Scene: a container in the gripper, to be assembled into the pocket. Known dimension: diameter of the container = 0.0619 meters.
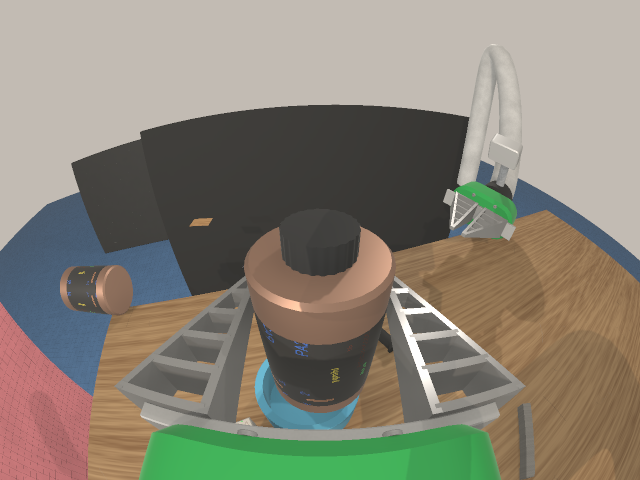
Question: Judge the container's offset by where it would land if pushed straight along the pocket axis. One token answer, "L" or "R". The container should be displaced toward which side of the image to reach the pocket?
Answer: L

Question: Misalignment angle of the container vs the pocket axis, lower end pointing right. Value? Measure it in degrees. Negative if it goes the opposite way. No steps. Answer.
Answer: 0

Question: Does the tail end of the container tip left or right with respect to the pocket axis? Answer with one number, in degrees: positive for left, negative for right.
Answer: 0

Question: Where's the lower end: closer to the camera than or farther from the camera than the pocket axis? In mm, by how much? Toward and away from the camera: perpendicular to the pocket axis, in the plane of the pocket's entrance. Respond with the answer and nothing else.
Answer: 1.0 mm farther

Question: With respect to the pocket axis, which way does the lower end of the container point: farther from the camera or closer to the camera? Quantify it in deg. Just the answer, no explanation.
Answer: 2° closer

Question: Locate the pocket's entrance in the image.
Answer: x=307, y=383

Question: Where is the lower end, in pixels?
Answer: x=320, y=372

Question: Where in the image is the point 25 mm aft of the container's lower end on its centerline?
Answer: x=320, y=353

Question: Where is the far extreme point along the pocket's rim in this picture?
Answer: x=305, y=347

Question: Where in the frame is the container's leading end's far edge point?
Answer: x=317, y=338

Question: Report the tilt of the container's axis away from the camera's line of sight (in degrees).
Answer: 28

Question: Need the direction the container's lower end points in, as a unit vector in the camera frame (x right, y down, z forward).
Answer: [0.00, 0.85, 0.52]

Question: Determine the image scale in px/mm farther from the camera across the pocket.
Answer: 1.2

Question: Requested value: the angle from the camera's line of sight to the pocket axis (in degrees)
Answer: 23

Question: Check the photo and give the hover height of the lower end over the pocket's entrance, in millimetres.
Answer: 16.6

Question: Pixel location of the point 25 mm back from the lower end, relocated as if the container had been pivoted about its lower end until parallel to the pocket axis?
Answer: x=319, y=354

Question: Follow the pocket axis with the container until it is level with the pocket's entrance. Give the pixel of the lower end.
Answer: x=320, y=381
